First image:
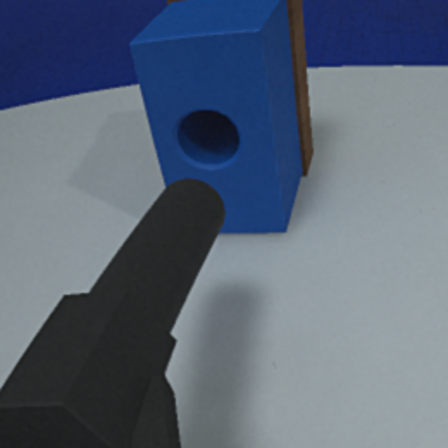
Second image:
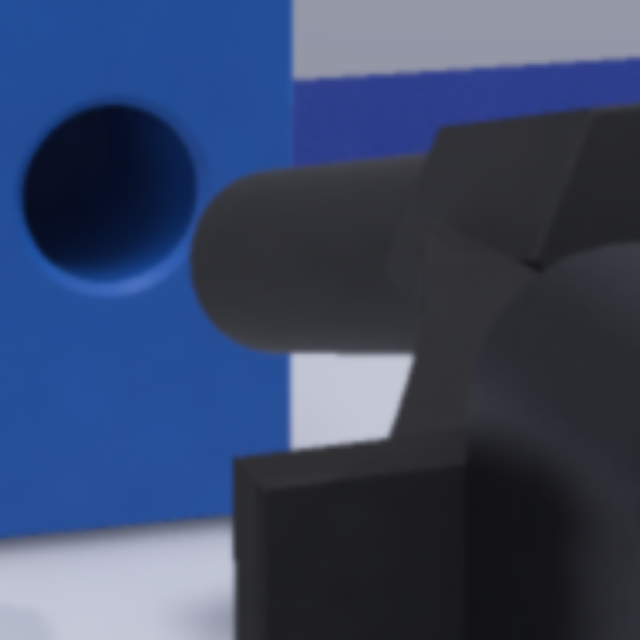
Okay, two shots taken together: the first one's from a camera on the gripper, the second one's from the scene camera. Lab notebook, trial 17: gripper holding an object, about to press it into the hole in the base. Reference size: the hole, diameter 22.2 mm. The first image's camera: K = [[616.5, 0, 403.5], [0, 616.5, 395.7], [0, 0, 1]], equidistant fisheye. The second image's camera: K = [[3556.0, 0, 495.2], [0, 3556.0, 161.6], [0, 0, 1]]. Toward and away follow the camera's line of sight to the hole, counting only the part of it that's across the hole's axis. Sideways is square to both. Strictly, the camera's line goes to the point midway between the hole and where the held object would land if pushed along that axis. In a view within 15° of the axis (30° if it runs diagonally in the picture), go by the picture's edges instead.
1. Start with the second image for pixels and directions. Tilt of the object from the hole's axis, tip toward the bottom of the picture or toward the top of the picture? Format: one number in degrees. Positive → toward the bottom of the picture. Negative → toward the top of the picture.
13

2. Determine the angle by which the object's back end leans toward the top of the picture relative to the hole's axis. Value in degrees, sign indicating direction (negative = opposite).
13
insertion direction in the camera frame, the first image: [0.02, -0.81, 0.59]
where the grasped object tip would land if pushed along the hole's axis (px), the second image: (164, 195)
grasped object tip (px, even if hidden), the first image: (192, 208)
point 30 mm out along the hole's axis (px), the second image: (189, 245)

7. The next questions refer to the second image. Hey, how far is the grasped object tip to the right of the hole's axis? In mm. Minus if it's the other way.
6

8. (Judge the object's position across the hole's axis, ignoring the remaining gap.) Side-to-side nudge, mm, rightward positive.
-6 mm
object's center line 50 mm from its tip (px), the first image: (136, 301)
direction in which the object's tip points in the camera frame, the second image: [-0.42, 0.04, 0.91]
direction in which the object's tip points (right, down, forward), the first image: [-0.03, -0.66, 0.75]
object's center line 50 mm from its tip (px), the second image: (452, 253)
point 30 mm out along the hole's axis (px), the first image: (181, 190)
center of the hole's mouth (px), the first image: (207, 140)
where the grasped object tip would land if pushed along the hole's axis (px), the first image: (225, 140)
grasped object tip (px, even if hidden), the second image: (269, 261)

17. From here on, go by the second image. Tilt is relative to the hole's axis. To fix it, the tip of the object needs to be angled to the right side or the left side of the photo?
It needs to be angled to the right side.

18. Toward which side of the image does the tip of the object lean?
Left
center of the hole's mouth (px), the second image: (113, 196)

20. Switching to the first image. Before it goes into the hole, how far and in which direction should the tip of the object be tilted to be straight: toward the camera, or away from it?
12° toward the camera

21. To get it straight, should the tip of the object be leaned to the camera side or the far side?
Lean it 12° to the camera side.
